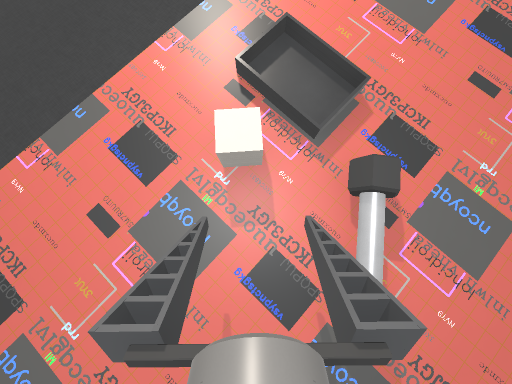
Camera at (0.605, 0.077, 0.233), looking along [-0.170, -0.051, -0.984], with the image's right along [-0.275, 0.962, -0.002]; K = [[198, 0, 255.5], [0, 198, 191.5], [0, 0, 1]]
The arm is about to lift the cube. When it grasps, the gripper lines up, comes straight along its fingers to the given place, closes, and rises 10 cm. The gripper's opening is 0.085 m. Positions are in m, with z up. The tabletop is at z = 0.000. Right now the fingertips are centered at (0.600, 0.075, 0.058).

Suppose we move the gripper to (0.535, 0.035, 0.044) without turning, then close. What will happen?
It's held firmly, and lifts cleanly.
